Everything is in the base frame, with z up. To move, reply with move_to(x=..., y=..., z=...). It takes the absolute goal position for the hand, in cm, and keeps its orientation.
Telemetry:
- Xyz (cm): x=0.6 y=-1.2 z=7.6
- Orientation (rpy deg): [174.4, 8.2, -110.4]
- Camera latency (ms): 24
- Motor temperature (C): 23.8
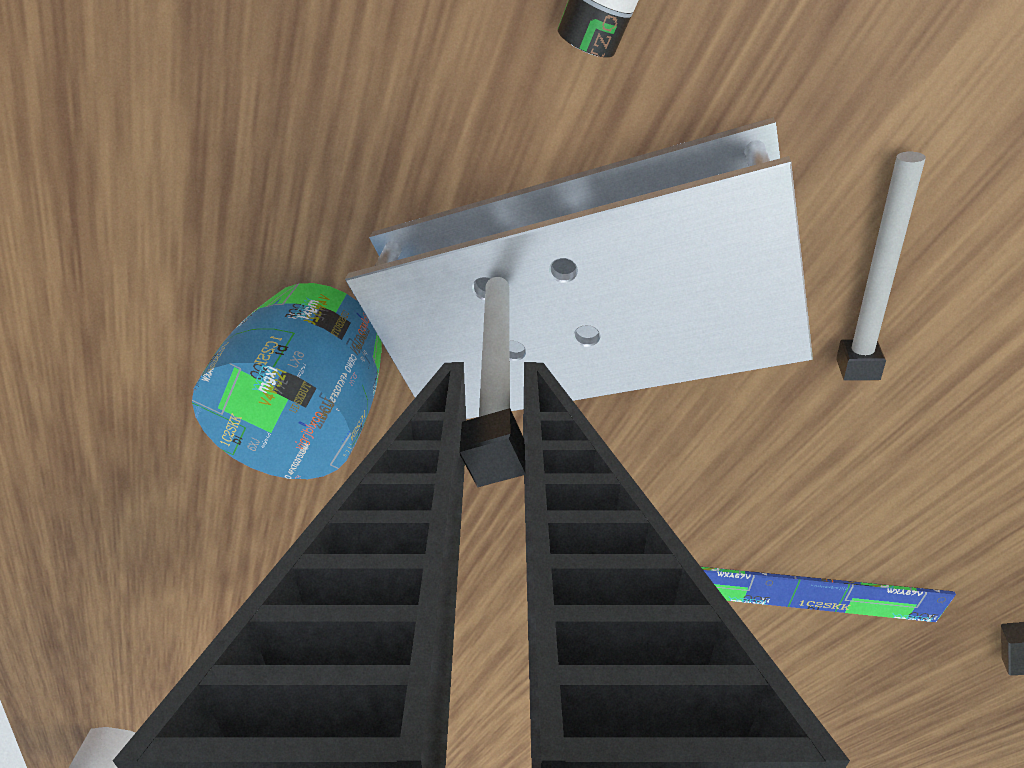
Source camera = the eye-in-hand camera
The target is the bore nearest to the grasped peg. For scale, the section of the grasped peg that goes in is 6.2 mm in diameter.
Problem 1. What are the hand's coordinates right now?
x=0.6 y=-1.2 z=7.6
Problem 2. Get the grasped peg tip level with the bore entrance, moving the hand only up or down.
move_to(x=0.6, y=-1.2, z=7.4)
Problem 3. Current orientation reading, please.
[174.4, 8.2, -110.4]
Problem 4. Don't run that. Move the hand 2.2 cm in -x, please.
move_to(x=-1.6, y=-1.2, z=7.6)
